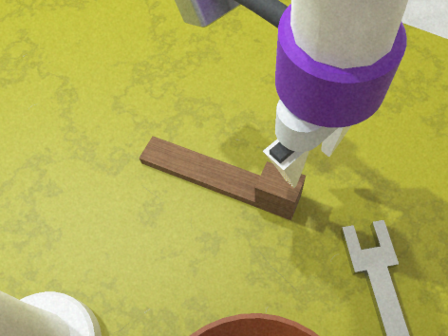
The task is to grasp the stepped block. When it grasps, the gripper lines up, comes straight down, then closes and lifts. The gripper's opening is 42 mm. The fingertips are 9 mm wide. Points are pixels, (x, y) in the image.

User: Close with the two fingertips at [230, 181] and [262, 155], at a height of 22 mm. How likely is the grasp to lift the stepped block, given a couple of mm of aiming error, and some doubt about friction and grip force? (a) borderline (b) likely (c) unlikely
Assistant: c
